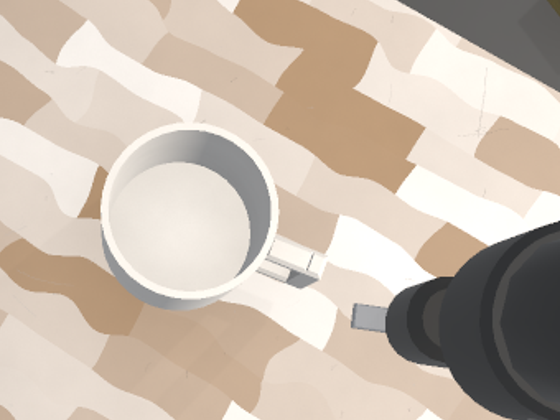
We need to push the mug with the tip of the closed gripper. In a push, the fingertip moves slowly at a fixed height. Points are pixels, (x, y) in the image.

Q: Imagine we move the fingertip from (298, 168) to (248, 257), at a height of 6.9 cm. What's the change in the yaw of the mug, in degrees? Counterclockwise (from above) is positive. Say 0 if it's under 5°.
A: -32
